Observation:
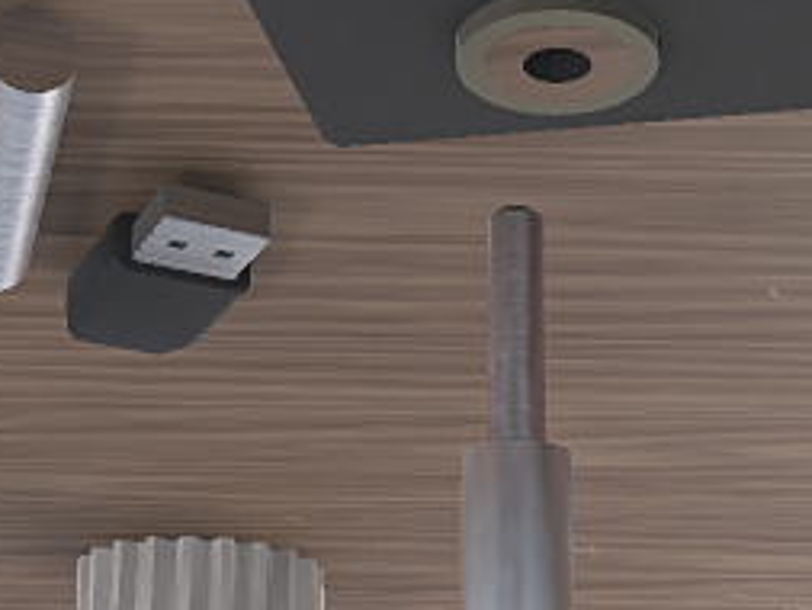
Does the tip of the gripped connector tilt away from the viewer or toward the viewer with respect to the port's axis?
toward
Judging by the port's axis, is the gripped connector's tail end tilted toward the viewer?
no
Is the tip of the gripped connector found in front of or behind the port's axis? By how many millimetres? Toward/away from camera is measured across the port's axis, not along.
7.1 mm behind
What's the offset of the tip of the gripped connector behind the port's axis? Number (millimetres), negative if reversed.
+7.1
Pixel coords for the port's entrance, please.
[557, 65]
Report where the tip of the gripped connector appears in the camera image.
[516, 213]
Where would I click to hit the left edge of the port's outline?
[522, 65]
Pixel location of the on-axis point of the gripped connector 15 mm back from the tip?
[516, 413]
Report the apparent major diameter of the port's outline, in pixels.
69
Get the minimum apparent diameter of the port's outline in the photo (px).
35
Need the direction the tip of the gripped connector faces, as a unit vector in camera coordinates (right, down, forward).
[0.00, -0.97, 0.23]
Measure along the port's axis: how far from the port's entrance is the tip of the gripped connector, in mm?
7.7 mm
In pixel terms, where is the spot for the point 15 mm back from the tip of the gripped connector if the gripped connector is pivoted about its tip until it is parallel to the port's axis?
[516, 411]
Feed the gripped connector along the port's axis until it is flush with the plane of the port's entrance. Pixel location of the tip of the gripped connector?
[516, 115]
